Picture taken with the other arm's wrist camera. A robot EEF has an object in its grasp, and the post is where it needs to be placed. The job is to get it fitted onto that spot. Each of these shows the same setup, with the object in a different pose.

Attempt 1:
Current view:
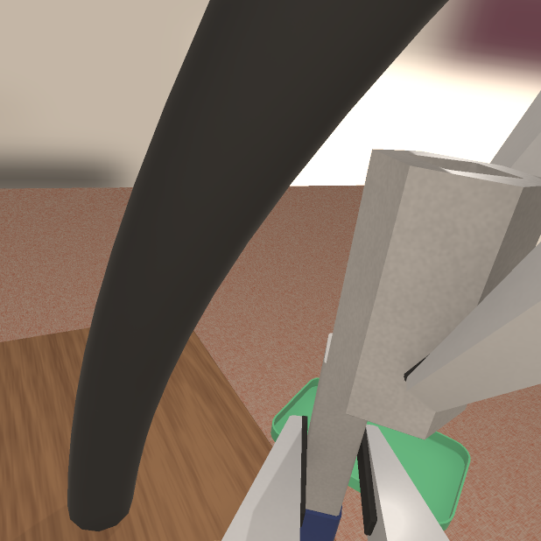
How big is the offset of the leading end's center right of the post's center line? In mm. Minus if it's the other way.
9.8
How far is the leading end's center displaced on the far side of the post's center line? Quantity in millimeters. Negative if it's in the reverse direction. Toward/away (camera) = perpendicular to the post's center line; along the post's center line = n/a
-9.6
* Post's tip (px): (354, 352)

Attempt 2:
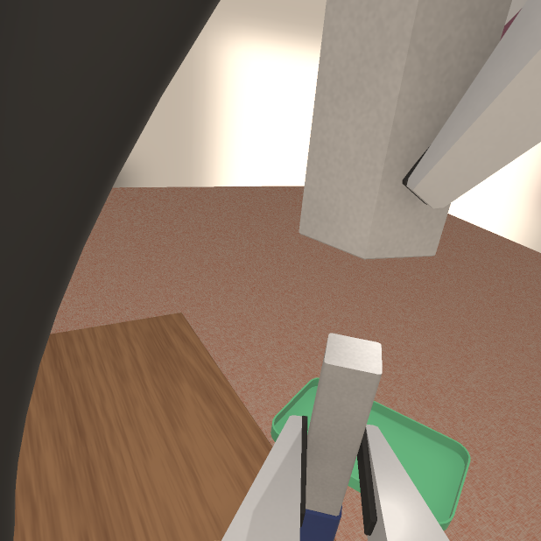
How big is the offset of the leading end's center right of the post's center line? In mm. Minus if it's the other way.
-3.3
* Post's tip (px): (354, 352)
